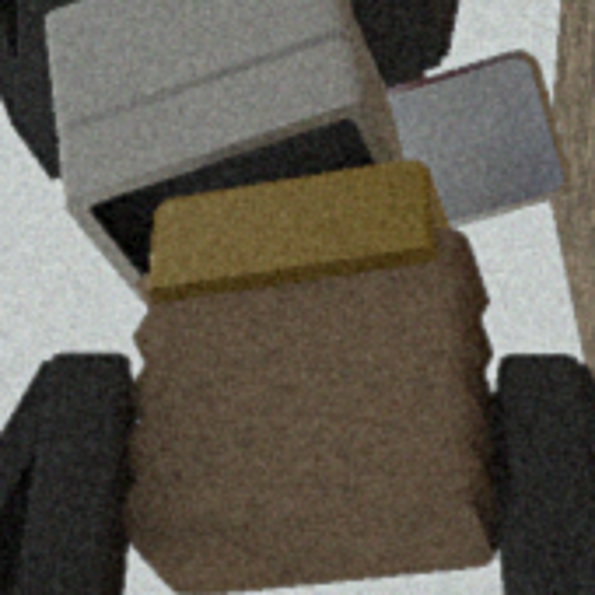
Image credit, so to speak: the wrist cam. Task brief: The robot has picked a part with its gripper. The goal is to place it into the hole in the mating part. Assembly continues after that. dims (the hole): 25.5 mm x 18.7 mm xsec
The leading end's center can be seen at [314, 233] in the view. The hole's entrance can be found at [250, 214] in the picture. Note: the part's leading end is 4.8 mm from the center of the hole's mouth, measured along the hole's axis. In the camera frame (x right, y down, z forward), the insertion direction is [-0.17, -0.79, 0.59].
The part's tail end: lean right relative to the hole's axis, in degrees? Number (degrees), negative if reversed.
-10

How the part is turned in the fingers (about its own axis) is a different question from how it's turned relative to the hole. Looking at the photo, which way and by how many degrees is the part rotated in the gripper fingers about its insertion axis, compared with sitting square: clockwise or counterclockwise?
counterclockwise, 16°

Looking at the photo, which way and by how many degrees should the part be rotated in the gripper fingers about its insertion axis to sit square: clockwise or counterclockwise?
clockwise, 16°

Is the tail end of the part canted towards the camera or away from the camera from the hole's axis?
towards

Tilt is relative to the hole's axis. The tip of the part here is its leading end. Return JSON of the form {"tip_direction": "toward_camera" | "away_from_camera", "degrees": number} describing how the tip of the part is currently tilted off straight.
{"tip_direction": "away_from_camera", "degrees": 2}

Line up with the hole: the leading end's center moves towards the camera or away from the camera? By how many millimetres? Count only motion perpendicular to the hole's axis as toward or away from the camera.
away, 1.9 mm

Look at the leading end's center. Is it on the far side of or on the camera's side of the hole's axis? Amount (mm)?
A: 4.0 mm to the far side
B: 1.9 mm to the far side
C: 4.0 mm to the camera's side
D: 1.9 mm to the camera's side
D

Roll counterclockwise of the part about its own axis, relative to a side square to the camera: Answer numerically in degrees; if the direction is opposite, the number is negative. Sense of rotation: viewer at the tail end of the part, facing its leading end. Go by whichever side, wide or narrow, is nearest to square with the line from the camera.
+16

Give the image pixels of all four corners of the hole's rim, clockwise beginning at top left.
[84, 206], [352, 115], [404, 222], [161, 302]

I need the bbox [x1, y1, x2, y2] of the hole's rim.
[84, 115, 404, 302]

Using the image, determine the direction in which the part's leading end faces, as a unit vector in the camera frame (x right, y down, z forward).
[0.01, -0.80, 0.60]

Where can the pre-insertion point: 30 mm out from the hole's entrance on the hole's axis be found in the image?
[307, 508]

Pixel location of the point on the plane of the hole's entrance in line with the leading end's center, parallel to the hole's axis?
[305, 191]
